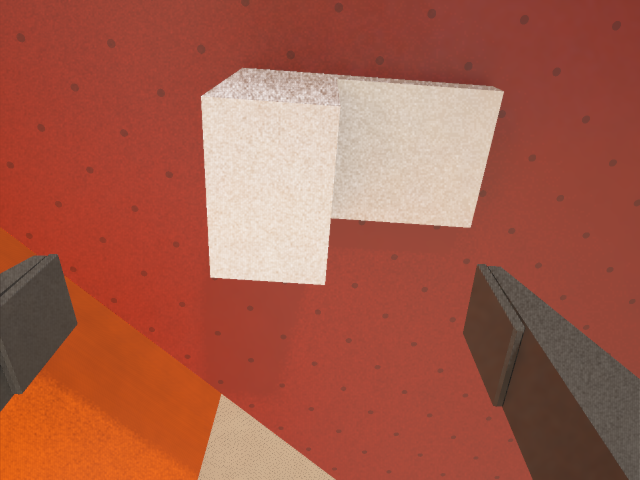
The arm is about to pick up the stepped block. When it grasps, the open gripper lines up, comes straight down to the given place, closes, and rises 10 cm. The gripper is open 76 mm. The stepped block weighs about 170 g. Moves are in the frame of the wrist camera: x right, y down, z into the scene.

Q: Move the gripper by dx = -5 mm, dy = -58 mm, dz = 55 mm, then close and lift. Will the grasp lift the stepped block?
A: Yes
